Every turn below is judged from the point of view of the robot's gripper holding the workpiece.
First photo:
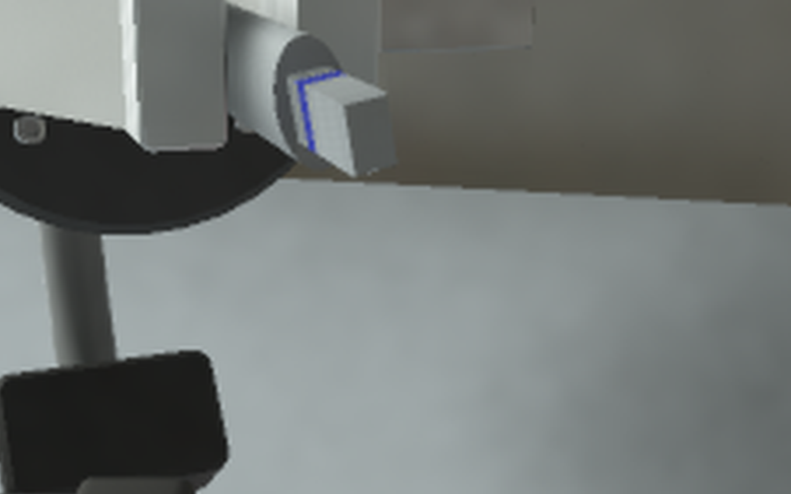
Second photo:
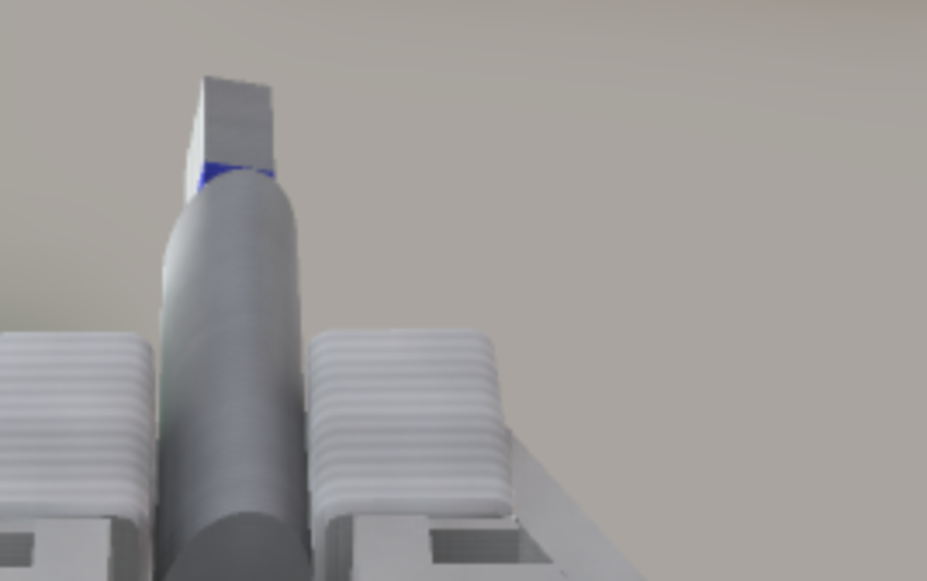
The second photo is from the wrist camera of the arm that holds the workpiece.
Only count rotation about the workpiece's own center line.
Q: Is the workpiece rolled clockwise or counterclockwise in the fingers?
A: clockwise
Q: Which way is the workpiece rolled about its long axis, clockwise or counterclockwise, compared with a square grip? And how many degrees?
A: clockwise, 11.0 degrees
